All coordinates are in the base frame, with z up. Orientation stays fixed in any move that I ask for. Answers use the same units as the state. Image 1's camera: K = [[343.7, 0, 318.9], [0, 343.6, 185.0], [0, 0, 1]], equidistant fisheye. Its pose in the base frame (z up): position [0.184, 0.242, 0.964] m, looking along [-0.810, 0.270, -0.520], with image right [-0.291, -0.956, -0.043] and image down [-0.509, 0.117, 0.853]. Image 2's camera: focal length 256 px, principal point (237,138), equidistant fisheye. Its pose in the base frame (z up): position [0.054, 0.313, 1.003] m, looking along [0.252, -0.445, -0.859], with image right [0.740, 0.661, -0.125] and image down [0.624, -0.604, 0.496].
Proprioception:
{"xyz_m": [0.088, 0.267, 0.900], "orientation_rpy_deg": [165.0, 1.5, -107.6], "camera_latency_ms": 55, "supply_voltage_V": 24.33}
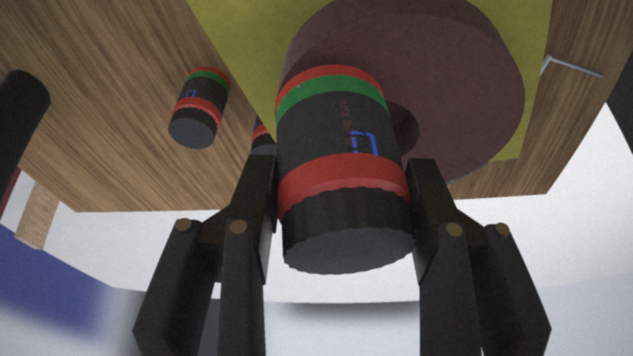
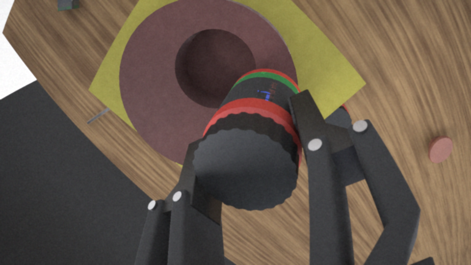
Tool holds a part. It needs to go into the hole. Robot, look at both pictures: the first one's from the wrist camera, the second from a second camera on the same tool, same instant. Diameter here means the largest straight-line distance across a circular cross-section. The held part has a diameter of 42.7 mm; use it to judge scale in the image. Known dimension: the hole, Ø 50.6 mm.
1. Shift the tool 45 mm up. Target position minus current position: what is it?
[0.000, 0.000, 0.045]

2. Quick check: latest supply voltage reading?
24.33 V

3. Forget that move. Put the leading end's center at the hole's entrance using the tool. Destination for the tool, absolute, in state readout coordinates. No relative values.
[0.053, 0.257, 0.891]
